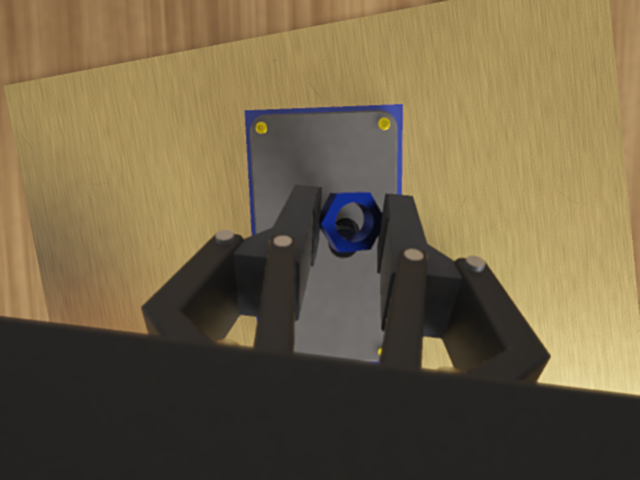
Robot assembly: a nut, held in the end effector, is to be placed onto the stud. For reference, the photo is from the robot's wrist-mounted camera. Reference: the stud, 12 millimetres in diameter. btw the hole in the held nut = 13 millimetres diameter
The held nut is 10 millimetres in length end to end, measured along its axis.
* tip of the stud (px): (343,243)
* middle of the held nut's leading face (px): (346,219)
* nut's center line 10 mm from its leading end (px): (354,222)
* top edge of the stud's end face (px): (343,227)
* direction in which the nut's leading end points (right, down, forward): [-0.21, -0.14, 0.97]
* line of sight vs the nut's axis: 17°
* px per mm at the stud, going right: 2.7

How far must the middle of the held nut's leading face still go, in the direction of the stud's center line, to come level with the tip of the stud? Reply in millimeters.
Unclear when looking along the axis: roughly 0 to 10 mm. A side view would settle it.
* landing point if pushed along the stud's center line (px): (346,218)

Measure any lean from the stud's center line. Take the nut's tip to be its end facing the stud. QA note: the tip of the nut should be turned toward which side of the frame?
Right

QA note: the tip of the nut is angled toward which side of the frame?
Left

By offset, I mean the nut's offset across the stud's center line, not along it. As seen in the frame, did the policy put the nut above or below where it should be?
Above

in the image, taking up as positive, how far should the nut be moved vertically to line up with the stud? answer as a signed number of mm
-9.2 mm

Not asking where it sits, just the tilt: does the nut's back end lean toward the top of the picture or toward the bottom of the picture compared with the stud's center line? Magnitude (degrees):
2° up
